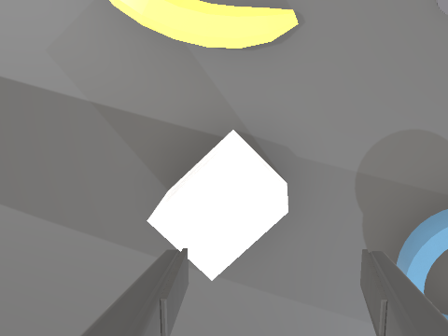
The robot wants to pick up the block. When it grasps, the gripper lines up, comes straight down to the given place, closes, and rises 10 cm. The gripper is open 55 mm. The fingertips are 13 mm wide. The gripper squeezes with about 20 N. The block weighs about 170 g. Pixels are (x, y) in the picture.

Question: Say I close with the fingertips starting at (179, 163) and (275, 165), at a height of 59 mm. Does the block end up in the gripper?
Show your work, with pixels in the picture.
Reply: Way in: clear.
Between the pads: nothing. They close 5 mm short of it.
Answer: No
